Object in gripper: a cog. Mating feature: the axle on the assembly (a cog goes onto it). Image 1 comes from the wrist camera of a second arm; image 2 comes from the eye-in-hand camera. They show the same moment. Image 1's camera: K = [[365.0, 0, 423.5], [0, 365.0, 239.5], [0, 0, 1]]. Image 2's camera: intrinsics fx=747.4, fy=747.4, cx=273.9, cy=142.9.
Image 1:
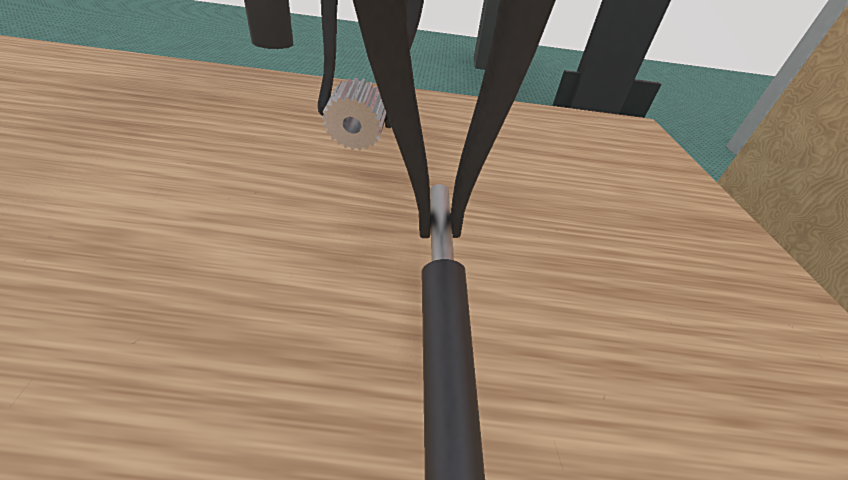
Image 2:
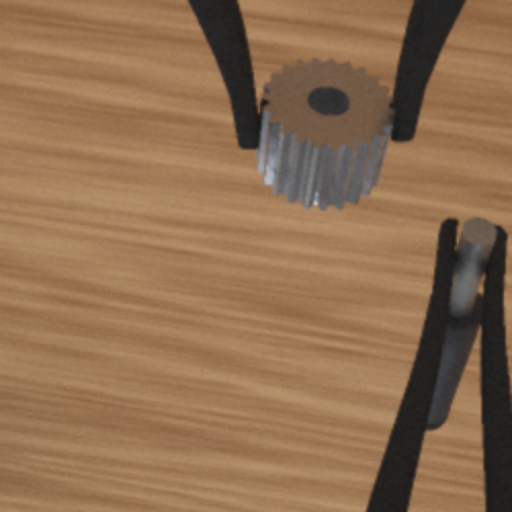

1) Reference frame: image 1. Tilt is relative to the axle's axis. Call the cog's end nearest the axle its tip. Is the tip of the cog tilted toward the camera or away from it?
toward
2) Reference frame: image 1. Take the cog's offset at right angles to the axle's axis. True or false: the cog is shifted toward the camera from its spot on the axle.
True
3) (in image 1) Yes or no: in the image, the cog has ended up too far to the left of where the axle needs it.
Yes
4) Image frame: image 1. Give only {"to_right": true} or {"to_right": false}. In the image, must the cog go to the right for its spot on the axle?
{"to_right": true}
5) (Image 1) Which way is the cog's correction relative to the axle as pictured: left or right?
Right
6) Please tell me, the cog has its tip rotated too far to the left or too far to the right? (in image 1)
Too far to the left.
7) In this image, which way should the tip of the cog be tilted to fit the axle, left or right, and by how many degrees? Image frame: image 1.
Right, 7 degrees
